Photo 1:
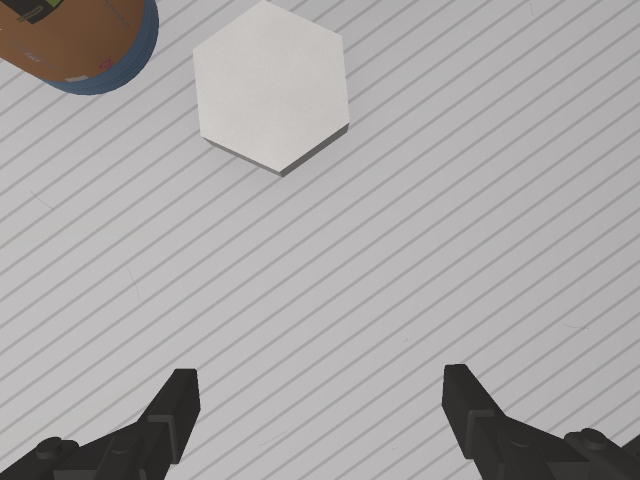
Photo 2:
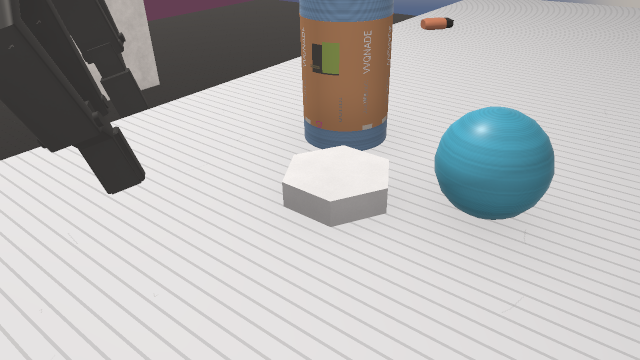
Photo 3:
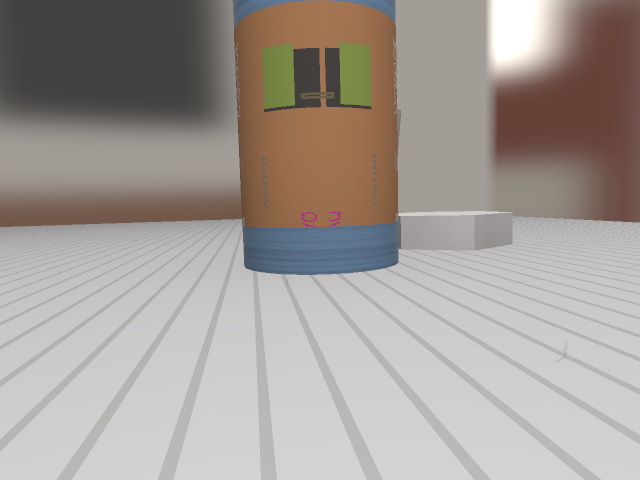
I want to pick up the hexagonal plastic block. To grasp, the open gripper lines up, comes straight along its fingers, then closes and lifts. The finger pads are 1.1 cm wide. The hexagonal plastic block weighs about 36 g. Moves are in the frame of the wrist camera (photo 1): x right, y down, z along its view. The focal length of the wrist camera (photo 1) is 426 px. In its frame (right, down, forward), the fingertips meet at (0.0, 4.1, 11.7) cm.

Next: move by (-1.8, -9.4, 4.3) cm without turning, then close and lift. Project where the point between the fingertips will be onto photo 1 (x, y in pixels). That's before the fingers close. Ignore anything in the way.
(273, 99)

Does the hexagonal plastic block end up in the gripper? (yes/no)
yes

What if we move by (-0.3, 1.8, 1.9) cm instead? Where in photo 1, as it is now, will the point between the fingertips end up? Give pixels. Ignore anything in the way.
(313, 424)

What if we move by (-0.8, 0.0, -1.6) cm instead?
(287, 410)

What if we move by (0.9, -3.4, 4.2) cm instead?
(344, 258)
